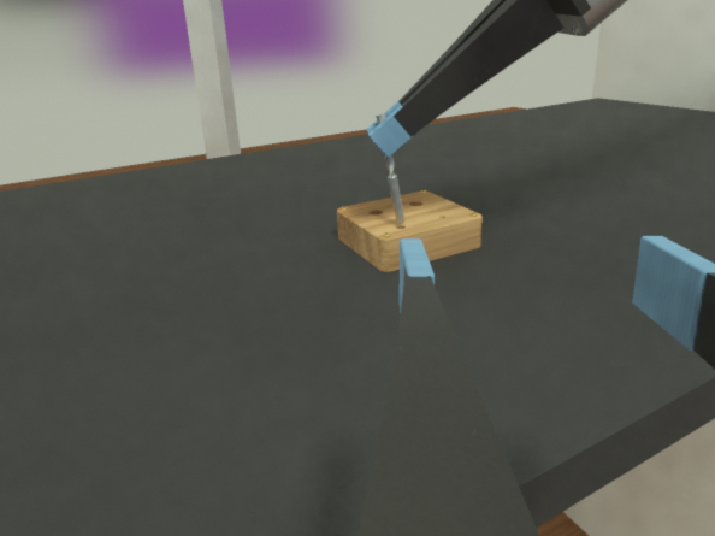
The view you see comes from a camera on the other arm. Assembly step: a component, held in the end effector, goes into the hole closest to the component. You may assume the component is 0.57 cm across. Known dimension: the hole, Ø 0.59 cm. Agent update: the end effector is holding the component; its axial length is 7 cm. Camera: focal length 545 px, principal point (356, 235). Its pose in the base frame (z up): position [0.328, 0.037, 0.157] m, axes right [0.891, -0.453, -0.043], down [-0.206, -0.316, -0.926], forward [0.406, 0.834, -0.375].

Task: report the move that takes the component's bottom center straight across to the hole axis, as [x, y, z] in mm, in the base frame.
[-1.7, -2.3, 0.0]

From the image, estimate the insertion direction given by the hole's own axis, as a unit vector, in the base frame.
[0.00, 0.00, -1.00]

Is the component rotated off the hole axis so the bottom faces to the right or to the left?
right

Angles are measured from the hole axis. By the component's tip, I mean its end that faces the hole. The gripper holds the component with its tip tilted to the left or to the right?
The tip is tilted to the right.

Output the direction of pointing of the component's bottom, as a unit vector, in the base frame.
[0.17, -0.02, -0.99]

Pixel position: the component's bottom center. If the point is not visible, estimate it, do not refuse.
(400, 221)

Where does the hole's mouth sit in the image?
(400, 226)

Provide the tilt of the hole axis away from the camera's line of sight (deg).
69 degrees

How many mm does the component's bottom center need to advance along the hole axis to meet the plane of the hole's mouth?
2.7 mm

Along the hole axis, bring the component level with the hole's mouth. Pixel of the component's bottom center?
(400, 225)

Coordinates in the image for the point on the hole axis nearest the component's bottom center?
(400, 223)
